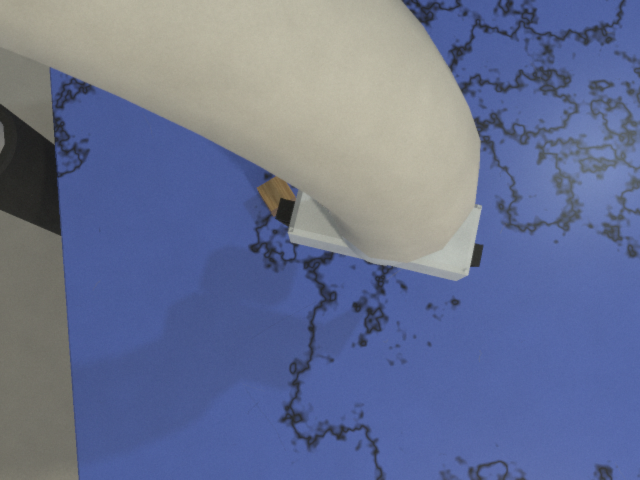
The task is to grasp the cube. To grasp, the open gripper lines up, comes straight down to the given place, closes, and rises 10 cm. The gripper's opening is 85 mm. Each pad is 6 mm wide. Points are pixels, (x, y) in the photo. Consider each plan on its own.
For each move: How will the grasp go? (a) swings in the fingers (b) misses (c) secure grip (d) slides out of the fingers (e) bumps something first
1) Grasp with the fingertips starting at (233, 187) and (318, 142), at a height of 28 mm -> b
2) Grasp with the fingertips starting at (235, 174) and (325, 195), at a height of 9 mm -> d
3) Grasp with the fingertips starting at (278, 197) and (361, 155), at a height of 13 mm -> e
